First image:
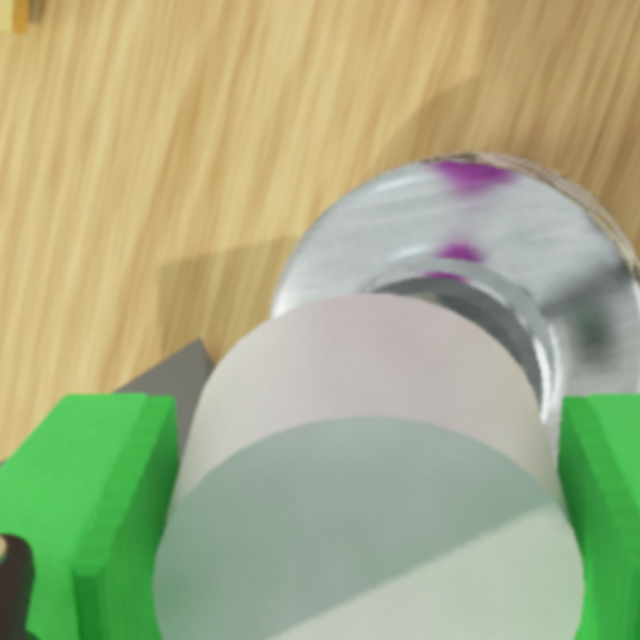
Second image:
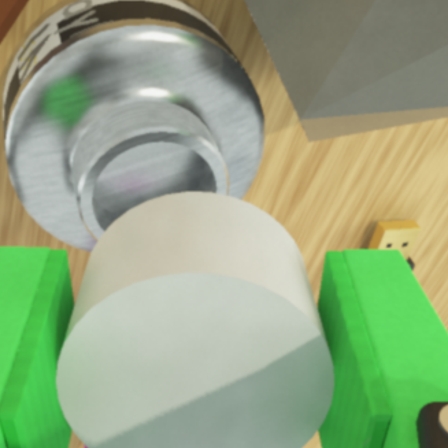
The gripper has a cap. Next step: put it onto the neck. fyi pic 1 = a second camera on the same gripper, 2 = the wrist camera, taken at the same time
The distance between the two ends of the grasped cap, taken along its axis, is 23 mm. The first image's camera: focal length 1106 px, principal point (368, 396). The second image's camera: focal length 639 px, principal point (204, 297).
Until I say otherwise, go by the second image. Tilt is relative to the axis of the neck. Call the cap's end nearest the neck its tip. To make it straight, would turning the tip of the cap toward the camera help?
Yes
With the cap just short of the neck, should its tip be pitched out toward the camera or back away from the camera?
Out toward the camera
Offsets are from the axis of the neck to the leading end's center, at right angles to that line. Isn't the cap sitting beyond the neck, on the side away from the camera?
Yes
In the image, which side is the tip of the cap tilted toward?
Right
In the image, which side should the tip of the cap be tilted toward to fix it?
Left
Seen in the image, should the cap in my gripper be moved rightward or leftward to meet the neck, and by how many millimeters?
Leftward, 1.2 mm
